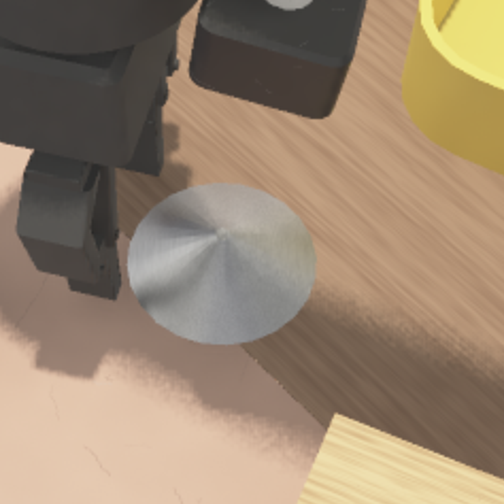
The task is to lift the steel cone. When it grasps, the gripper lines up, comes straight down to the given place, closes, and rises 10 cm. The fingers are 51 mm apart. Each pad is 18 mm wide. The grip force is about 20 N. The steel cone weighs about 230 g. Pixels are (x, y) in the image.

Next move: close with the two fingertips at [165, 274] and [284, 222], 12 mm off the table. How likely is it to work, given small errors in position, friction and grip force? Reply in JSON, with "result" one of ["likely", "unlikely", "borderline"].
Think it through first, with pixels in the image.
Way in: clear.
The fingers overlap it by 7 mm from their tips.
They meet a corner or a slope.
That's too steep for friction to hold.
Answer: {"result": "unlikely"}
